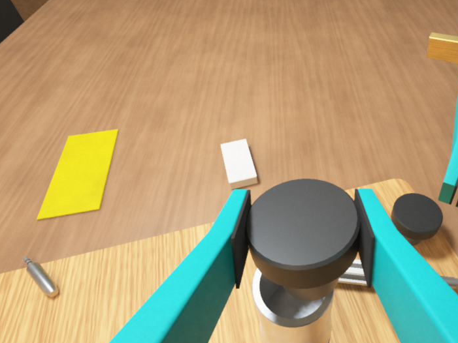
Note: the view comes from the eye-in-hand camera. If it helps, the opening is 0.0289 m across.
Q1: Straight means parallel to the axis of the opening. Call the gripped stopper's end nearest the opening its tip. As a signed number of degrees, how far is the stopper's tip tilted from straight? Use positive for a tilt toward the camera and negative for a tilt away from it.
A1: +7.0°
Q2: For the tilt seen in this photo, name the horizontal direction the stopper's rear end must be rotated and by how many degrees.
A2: Right, 5.1°
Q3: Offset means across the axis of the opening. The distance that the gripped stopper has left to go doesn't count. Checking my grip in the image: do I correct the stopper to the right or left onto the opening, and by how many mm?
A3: Left, 7 mm
